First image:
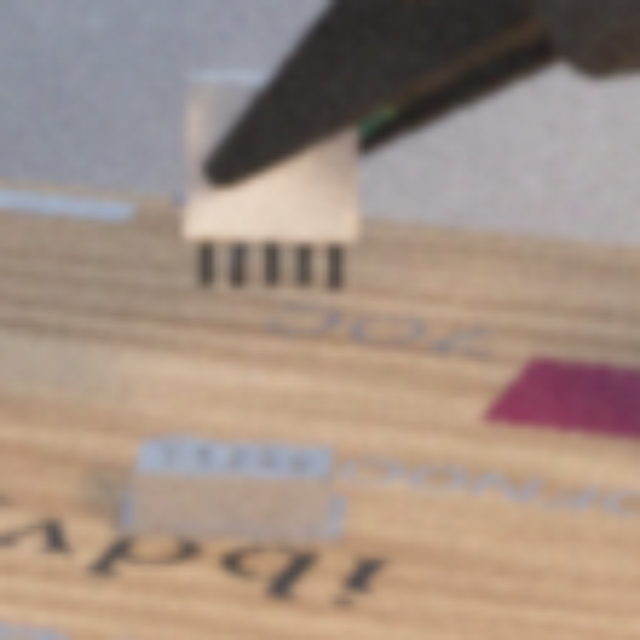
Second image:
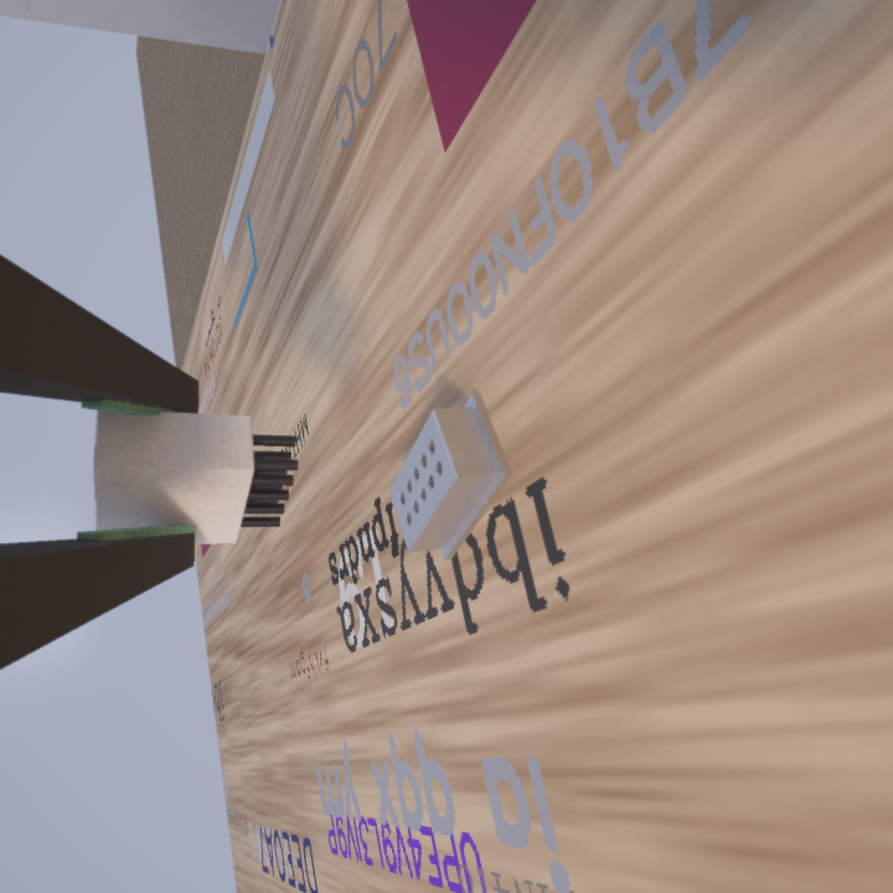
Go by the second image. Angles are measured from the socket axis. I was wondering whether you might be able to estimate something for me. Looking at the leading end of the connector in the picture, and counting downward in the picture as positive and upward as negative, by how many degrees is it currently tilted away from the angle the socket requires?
+6°

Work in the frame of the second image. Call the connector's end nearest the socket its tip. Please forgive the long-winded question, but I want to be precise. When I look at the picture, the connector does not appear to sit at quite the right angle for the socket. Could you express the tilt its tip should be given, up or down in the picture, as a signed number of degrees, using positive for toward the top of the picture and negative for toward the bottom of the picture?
+6°

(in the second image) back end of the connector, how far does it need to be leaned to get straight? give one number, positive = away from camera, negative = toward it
-5°

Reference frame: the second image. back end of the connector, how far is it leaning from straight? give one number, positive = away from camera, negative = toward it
+5°

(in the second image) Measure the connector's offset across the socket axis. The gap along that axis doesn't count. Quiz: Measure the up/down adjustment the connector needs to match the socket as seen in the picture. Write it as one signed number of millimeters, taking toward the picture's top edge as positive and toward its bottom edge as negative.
-3 mm

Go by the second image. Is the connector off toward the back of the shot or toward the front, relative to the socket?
Toward the front

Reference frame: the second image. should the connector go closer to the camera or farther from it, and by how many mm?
farther from the camera, 4 mm

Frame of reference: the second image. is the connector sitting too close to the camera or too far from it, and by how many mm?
too close to the camera, 4 mm
